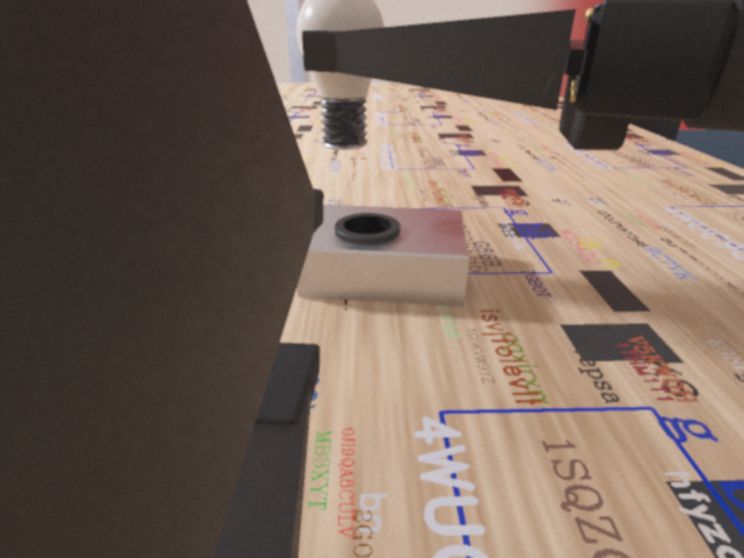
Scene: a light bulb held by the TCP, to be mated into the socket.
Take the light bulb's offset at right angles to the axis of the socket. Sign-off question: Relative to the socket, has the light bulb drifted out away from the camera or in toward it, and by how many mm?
Out away from the camera, 27 mm
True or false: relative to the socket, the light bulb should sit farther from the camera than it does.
False
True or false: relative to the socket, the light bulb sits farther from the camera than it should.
True
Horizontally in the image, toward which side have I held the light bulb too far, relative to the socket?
The left.
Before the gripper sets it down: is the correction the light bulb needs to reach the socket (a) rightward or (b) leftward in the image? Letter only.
a
